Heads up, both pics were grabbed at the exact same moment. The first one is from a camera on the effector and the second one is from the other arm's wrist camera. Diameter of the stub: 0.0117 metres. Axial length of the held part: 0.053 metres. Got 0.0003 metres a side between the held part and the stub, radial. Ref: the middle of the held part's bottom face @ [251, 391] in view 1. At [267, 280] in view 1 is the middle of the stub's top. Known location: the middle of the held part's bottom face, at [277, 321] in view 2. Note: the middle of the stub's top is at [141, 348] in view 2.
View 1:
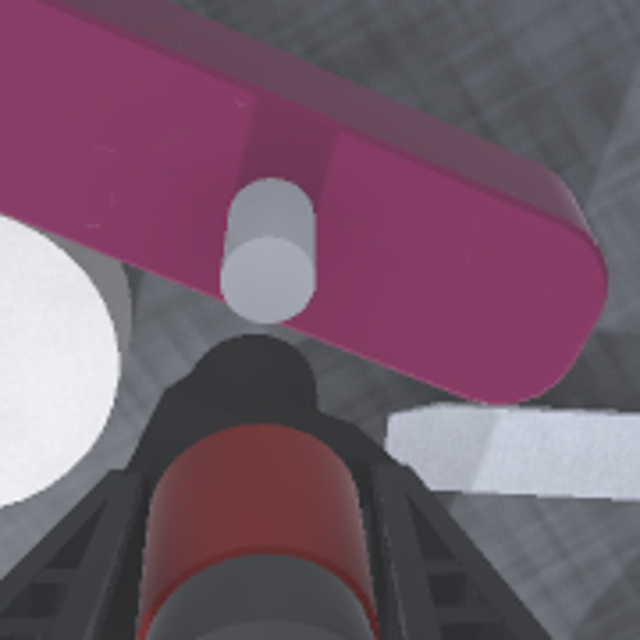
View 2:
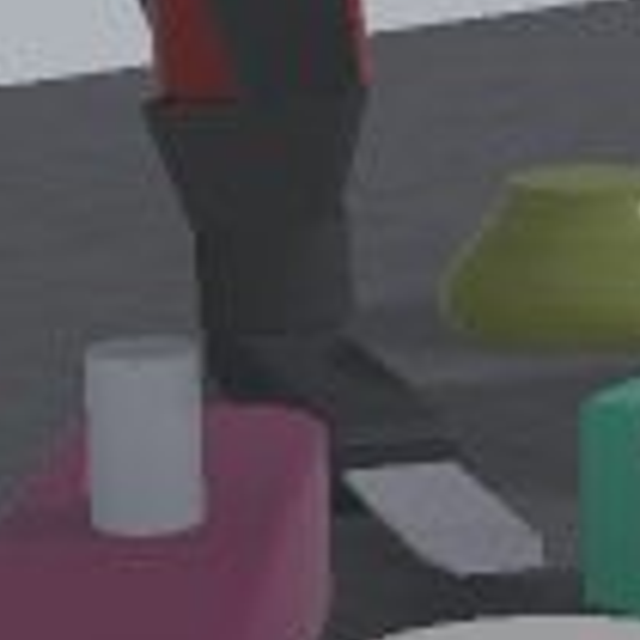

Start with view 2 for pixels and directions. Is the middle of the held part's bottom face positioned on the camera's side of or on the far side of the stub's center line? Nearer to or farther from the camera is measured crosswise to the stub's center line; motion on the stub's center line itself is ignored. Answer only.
Far side

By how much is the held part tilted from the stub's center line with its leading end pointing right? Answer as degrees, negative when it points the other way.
1.9

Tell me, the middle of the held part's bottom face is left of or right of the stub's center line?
Right

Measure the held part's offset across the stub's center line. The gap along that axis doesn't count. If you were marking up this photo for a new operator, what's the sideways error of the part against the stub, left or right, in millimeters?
Right, 14 mm

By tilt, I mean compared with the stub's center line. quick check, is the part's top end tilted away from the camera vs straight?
yes

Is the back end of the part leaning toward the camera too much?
No
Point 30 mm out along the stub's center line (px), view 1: [260, 425]
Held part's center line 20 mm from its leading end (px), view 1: [254, 492]
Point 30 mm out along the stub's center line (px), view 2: [131, 59]
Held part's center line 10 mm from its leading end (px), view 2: [271, 226]
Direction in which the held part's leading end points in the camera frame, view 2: [0.06, 1.00, 0.02]
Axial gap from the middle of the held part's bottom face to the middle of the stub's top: 0.002 m
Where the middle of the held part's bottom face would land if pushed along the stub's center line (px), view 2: [278, 339]
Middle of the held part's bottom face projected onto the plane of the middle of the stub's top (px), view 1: [252, 383]

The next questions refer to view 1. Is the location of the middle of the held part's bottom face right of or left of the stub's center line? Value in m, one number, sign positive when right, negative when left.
-0.001
